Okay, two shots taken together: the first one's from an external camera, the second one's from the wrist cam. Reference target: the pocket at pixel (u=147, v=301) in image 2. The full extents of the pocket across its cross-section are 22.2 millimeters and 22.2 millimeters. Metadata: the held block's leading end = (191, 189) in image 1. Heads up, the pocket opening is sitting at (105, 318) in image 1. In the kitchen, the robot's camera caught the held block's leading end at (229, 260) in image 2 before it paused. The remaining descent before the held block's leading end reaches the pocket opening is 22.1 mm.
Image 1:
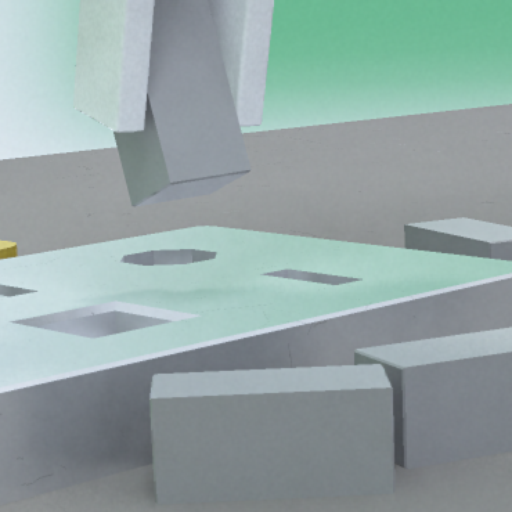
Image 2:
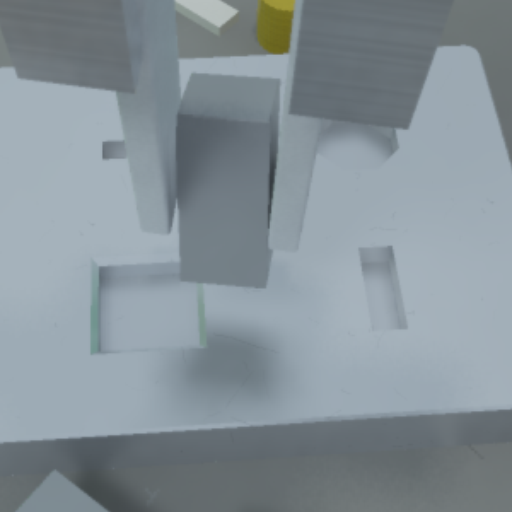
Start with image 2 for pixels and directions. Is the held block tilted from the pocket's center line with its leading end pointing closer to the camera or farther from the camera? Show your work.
Leading end at (229, 260)
30 mm back along its center line: (229, 131)
If it were straight, that would be at (228, 168)
The difference has a component of 42.7 px farther from the camera
At about 4.24 px/mm, that's 42.7 / 4.24 = 10.1 mm
Its top leans asin(10.1 / 30) = 20° that way, so its leading end points closer to the camera
=> Closer
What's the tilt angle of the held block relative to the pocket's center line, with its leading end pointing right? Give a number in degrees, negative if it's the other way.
-2
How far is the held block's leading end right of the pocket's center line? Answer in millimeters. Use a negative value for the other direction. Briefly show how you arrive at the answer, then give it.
Leading end at (229, 260), pocket at (147, 301)
Gap along the axis ≈ 22.1 mm
Pushed straight in, it lands at (229, 315)
Its miss has a component of 80.8 px right
Scale that way ≈ 4.5 px/mm
Offset = 80.8 / 4.5 = 18.0 mm
=> +18.0
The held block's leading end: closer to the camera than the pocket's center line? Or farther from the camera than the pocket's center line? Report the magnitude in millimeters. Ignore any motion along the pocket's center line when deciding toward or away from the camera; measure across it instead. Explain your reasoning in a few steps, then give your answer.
Image 2: leading end at (229, 260), pocket at (147, 301)
Image 1: leading end at (191, 189), pocket at (105, 318)
Let g be the gap along the axis, d the offset away from image 2's camera, and s the offset to the right in image 2
s ≈ 17.9 mm
In image 2 it looks 5.8 mm out along the axis: 0.52 g + 0.85 d - 0.06 s = 5.8
In image 1 it looks 23.0 mm out along the axis: 0.98 g + 0.15 d + 0.12 s = 23.0
Solving: g = 22.1 mm, d = -5.4 mm
=> 5.4 mm closer
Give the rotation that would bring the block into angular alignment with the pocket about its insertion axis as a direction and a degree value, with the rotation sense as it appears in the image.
anticlockwise 12 deg
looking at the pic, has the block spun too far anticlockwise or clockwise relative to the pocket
clockwise
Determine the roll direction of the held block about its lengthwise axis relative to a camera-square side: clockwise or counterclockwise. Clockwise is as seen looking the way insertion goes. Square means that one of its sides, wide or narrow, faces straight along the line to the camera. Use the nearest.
Clockwise
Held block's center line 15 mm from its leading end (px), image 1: (171, 112)
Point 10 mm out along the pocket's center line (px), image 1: (101, 265)
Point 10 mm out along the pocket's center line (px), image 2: (144, 277)
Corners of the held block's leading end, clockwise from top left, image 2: (195, 233), (275, 240), (266, 290), (180, 282)
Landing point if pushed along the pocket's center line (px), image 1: (197, 306)
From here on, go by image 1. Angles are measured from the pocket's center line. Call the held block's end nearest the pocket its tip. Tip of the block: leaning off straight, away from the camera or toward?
Toward
